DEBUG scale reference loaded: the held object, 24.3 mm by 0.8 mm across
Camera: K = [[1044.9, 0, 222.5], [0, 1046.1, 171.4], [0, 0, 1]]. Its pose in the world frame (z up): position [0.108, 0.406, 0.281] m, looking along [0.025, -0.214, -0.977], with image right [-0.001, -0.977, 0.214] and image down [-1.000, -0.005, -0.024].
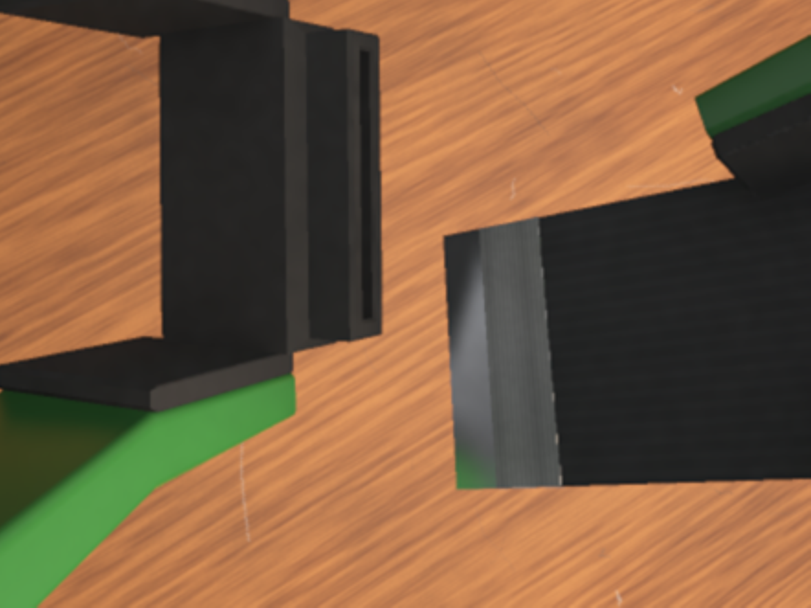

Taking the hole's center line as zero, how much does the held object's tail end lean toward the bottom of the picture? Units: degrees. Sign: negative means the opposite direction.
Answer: -11

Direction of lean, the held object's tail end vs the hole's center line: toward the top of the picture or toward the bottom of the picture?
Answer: up

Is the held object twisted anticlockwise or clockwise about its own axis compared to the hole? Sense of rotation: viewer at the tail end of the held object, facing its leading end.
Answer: clockwise

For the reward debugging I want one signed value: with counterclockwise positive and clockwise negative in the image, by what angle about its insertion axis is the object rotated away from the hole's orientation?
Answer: -17°

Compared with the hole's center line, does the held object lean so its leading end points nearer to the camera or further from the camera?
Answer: further

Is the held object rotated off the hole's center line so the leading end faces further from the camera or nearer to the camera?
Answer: further

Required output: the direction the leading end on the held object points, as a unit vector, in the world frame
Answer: [-0.20, 0.60, -0.77]

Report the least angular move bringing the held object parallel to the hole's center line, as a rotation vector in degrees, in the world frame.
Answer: [1, -9, -7]

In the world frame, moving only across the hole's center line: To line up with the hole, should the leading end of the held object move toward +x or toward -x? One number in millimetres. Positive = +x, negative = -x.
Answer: 16.6

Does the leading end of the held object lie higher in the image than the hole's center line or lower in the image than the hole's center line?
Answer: lower

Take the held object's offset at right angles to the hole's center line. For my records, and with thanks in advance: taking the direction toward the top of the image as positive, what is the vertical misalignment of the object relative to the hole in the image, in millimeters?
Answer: -16.0 mm

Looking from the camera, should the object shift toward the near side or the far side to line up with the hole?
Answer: Near side

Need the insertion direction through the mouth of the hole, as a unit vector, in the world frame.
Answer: [0.00, 0.63, -0.78]

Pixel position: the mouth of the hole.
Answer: [368, 184]

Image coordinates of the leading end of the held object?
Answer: [451, 358]

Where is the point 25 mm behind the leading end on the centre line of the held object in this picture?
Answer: [726, 325]

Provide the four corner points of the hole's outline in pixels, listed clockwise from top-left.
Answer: [360, 49], [372, 51], [375, 318], [363, 320]

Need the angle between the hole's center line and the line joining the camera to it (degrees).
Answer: 59°

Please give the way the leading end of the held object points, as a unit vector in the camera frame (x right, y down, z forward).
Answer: [-0.76, 0.22, 0.62]

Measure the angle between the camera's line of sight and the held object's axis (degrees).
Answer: 62°

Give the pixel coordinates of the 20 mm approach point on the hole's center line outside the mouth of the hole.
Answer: [577, 182]

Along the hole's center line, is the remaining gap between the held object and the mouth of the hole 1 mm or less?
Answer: no

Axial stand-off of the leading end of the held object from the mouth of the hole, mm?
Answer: 5.5 mm

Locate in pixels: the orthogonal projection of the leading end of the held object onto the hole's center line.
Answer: [420, 184]

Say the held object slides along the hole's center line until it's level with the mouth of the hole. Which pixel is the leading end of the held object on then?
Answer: [400, 352]

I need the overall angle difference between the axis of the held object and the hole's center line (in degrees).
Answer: 12°
